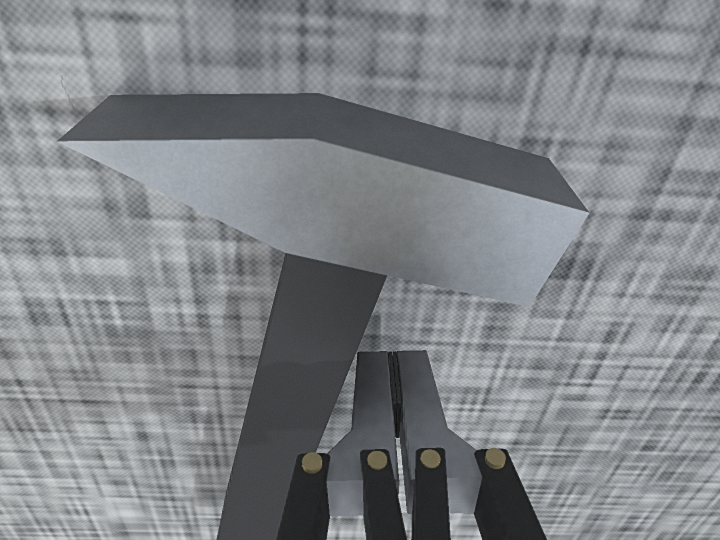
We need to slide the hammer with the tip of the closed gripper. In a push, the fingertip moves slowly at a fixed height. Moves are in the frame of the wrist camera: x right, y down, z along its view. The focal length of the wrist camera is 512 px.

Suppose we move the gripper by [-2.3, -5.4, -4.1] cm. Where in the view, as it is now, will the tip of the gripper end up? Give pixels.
[299, 162]

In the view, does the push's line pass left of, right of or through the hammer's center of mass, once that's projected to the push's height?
Left of it

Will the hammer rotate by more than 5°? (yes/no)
yes
